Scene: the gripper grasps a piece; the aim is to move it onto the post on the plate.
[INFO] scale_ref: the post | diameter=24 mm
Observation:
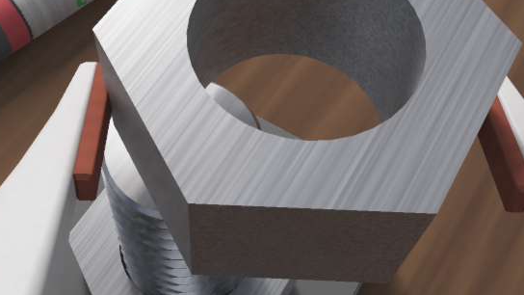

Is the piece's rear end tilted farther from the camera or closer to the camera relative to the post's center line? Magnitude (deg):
0.7° closer
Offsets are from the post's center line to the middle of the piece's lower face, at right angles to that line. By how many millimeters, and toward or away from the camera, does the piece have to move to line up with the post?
1.7 mm away from the camera.
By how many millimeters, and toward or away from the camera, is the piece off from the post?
1.7 mm toward the camera.
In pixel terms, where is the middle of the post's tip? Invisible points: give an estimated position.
x=181, y=142
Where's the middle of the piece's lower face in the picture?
x=286, y=132
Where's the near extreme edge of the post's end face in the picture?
x=173, y=214
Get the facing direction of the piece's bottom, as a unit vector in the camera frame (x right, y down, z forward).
[0.01, 0.53, 0.85]
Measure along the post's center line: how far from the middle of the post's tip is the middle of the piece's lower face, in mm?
7.7 mm
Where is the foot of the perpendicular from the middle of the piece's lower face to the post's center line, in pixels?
x=180, y=113
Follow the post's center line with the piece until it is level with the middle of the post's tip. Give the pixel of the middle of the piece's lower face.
x=280, y=160
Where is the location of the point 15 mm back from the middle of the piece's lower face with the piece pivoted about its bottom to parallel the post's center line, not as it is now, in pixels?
x=300, y=64
